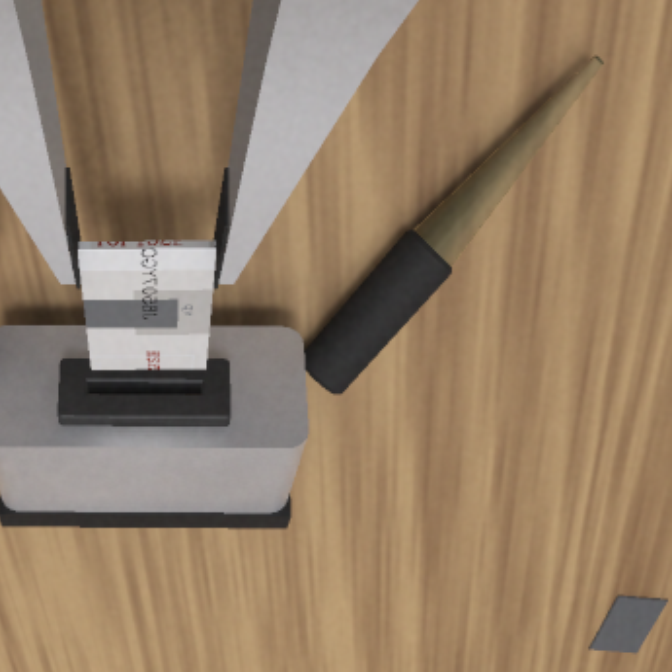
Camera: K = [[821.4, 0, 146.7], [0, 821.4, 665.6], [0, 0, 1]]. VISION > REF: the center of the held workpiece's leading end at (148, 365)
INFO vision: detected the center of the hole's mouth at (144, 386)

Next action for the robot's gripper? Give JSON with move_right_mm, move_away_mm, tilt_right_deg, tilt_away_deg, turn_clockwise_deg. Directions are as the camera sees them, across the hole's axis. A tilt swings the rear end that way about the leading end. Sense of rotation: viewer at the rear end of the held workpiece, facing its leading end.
{"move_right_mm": -0.9, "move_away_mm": -0.5, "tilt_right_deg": 0, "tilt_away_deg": 0, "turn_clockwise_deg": 0}

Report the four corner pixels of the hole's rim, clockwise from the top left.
(87, 380), (202, 381), (202, 393), (86, 392)

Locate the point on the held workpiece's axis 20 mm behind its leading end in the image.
(147, 295)

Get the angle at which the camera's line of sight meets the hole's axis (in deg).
37

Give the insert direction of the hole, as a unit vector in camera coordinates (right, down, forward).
[0.00, 0.31, 0.95]

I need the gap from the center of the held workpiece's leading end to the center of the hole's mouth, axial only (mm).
6.2

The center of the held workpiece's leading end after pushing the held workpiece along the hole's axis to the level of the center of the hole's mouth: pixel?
(148, 384)

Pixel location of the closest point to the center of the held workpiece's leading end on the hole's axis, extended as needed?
(144, 368)

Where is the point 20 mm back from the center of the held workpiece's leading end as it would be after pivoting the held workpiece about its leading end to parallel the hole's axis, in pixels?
(148, 295)
